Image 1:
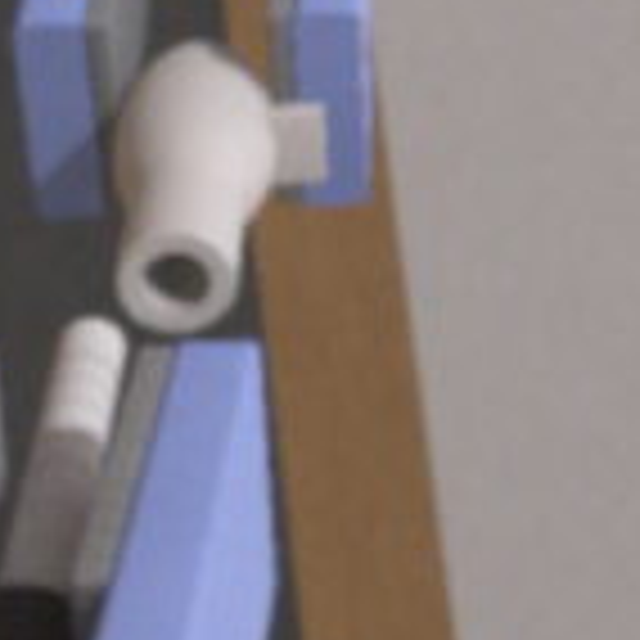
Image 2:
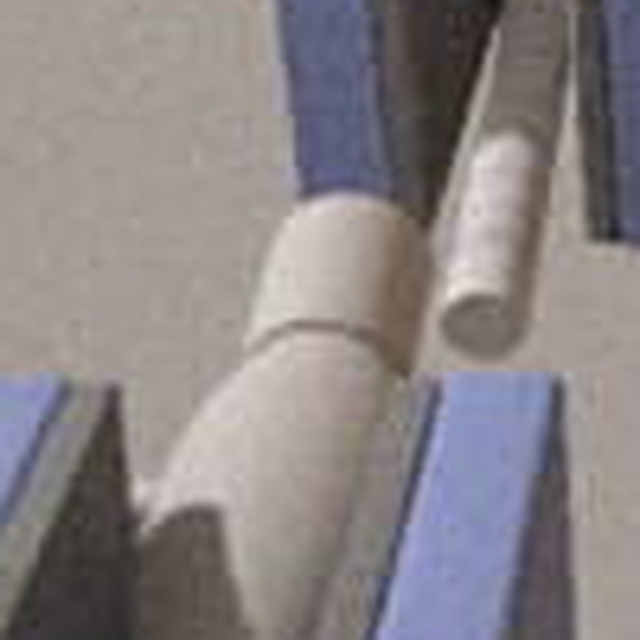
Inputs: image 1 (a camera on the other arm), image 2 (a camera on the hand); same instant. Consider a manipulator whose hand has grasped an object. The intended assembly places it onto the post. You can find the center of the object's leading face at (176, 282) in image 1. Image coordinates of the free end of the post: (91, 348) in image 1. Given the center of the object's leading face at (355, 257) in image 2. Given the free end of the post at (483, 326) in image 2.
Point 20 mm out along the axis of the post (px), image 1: (117, 233)
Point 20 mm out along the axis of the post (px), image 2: (440, 562)
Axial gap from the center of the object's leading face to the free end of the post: 0.2 mm
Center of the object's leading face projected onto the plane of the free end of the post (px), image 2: (355, 255)
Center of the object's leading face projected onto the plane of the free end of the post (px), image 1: (175, 284)
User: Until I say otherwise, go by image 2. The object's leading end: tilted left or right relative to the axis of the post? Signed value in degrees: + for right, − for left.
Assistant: 0
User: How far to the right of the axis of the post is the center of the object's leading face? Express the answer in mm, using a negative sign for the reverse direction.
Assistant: -8.4
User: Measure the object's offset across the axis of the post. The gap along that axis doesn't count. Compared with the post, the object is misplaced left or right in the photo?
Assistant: Left
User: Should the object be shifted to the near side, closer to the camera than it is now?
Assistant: No
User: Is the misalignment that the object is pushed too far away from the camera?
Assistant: No
